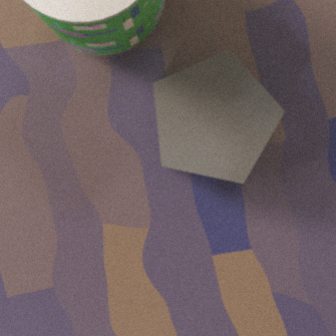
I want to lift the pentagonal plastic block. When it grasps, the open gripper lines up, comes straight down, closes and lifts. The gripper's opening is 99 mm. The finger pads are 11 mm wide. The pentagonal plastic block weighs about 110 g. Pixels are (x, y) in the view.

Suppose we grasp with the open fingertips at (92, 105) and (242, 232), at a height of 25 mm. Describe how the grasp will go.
It slips out as the fingers close.
